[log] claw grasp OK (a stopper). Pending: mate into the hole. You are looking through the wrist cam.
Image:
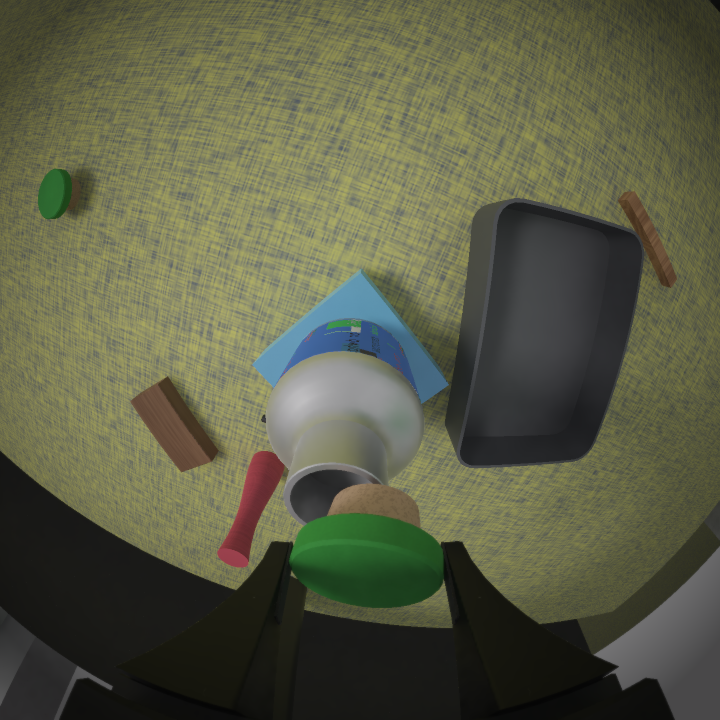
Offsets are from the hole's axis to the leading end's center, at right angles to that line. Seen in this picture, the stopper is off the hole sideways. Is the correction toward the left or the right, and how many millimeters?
Toward the left, 13.4 mm
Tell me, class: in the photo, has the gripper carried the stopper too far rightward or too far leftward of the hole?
It has carried it too far rightward.
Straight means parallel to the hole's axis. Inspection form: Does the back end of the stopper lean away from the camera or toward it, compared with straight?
The back end leans 5.6° away from the camera.
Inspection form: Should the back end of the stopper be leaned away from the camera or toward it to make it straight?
The back end should be leaned 5.6° toward the camera.
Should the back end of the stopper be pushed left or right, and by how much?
Right, 7.2°
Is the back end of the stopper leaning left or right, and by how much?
Left, 7.2°
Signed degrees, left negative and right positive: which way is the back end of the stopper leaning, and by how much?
-7.2°
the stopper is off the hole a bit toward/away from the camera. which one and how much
toward, 1.4 mm
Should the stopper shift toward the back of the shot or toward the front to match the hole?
Toward the back
